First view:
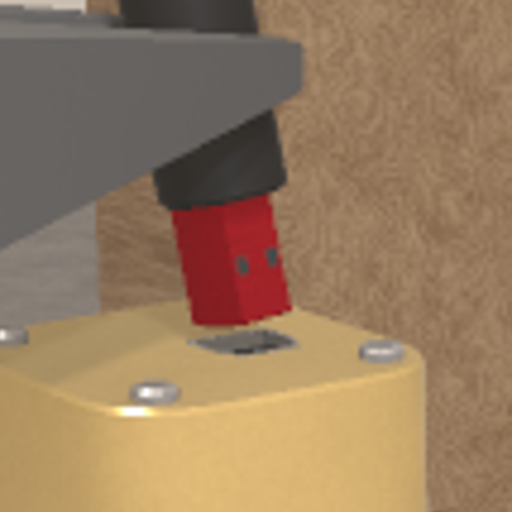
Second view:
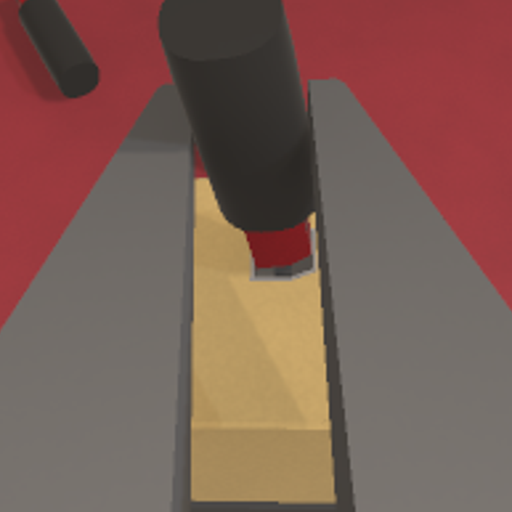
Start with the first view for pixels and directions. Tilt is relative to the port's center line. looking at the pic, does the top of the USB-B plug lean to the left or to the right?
left
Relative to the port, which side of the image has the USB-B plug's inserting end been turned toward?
Right
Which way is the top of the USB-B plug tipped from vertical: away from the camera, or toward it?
away
